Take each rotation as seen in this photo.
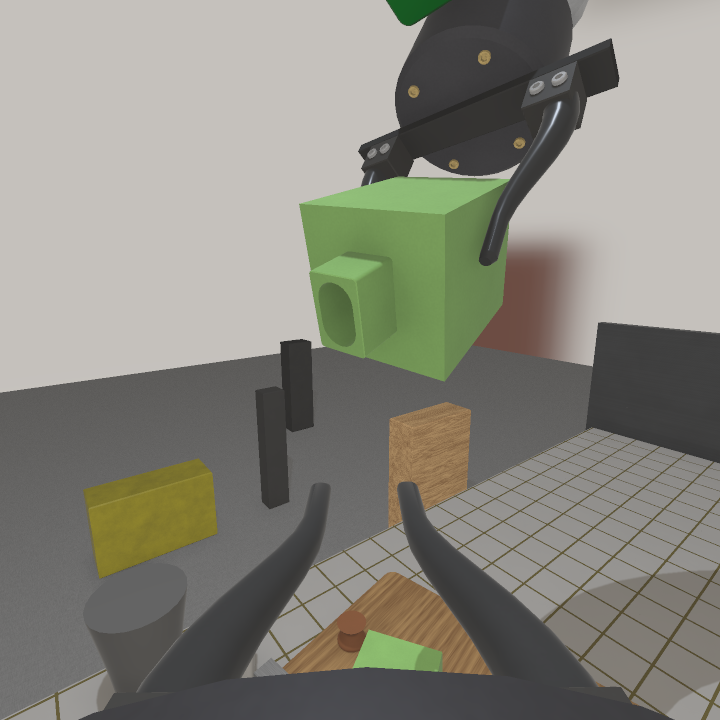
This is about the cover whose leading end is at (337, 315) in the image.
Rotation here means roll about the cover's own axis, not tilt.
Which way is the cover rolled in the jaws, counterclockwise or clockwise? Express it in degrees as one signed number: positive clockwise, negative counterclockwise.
+15

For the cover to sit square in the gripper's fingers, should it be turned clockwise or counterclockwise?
counterclockwise
